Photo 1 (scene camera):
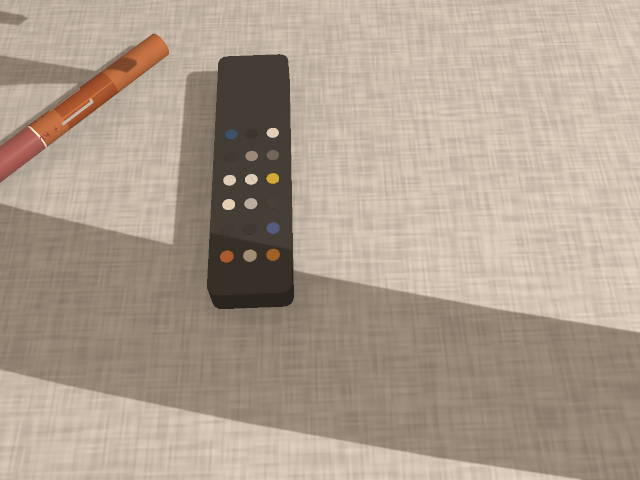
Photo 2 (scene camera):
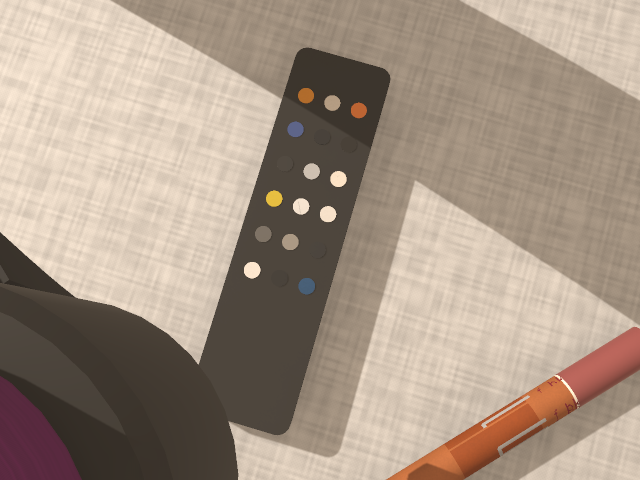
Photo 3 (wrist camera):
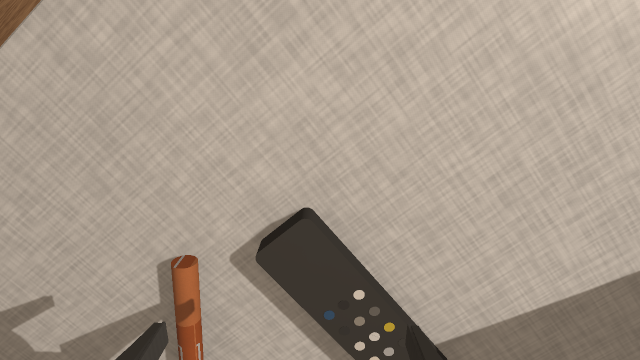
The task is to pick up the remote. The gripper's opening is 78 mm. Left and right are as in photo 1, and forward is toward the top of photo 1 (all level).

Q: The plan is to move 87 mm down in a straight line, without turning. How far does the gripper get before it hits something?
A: All the way
